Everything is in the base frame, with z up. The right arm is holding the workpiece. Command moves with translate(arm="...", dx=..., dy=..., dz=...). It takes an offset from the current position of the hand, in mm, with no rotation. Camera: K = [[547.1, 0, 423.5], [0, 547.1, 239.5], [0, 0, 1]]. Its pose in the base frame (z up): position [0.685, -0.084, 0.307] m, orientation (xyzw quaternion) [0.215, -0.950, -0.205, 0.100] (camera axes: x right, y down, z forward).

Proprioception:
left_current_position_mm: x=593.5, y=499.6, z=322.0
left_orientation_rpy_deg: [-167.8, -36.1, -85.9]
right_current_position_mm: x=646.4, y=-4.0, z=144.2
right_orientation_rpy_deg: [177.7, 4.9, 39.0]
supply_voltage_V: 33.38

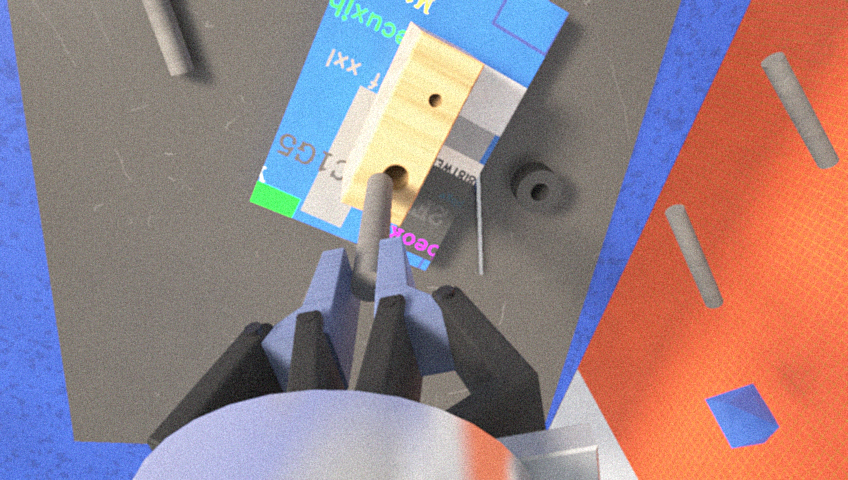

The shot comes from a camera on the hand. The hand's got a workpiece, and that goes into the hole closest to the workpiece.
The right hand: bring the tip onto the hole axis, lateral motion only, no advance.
translate(arm="right", dx=-6.4, dy=-4.4, dz=0.0)

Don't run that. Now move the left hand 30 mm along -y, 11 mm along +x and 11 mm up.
translate(arm="left", dx=11.0, dy=-30.0, dz=11.0)
